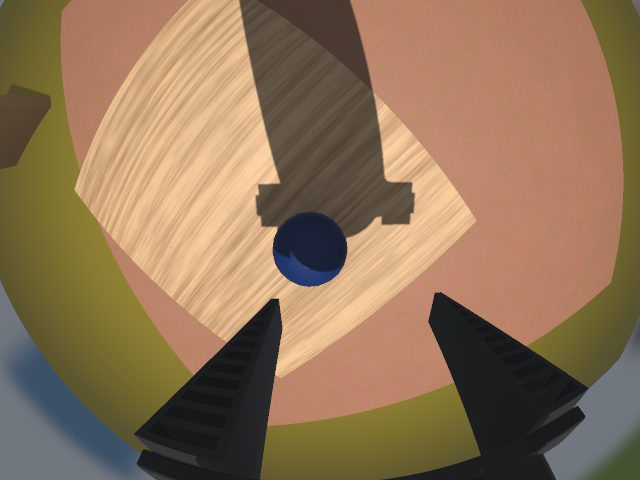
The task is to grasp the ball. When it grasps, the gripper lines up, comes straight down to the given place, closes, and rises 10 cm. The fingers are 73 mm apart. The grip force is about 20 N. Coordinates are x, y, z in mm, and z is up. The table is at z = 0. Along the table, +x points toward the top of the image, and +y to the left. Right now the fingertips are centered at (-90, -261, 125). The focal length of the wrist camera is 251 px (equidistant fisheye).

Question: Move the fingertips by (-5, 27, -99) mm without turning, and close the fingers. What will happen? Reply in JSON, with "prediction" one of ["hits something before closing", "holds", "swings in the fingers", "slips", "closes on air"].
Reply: {"prediction": "holds"}

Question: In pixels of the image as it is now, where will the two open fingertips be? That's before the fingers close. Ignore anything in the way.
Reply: (267, 247) and (354, 245)

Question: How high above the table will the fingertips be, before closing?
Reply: 26 mm

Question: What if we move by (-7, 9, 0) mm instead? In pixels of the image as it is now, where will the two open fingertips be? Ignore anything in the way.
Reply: (264, 324) and (413, 319)

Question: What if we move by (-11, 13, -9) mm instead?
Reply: (261, 319) and (399, 316)

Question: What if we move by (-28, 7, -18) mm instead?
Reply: (277, 332) and (400, 328)

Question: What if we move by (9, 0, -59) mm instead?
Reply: (293, 249) and (401, 247)

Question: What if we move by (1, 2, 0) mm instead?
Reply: (276, 312) and (428, 306)

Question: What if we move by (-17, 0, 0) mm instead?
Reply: (283, 340) and (424, 334)

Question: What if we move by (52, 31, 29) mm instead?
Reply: (164, 226) and (404, 219)

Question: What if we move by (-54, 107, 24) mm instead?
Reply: (126, 383) and (223, 409)
